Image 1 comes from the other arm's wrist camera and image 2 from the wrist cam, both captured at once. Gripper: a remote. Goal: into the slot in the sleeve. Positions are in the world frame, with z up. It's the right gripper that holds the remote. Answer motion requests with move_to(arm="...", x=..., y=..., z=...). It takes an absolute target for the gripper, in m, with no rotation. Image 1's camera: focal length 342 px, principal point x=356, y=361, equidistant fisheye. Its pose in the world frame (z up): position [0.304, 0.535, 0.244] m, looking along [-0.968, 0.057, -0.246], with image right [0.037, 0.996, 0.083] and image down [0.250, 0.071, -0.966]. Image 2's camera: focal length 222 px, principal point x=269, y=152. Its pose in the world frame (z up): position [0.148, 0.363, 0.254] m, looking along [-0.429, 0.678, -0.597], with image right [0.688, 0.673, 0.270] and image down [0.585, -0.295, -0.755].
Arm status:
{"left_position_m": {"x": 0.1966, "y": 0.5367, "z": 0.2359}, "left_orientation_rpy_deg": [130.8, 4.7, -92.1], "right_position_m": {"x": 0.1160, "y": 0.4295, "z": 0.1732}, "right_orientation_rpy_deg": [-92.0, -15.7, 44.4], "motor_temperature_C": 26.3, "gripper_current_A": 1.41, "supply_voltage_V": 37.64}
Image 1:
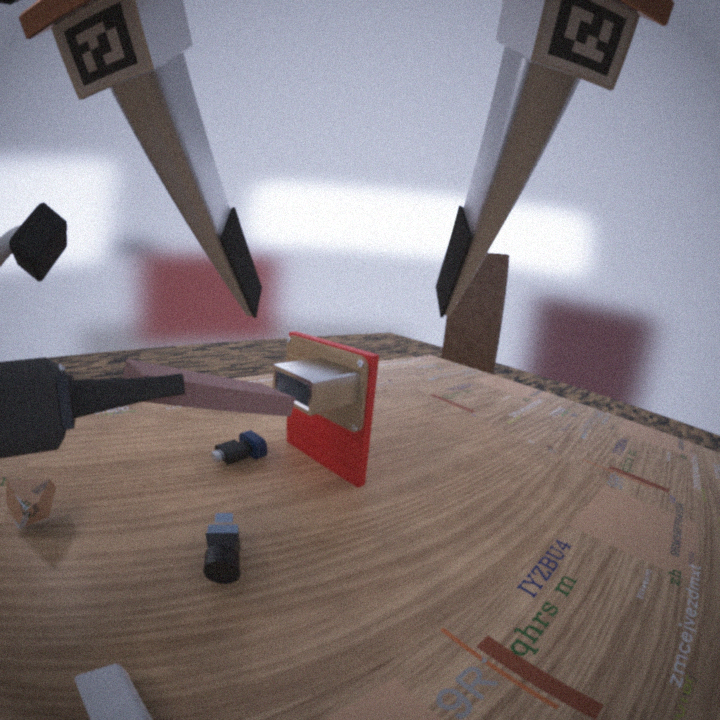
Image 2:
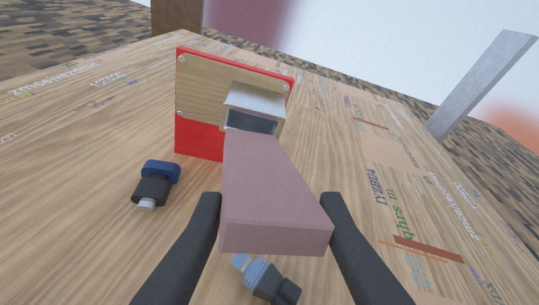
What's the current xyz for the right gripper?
{"x": 0.1160, "y": 0.4295, "z": 0.1732}

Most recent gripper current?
1.41 A
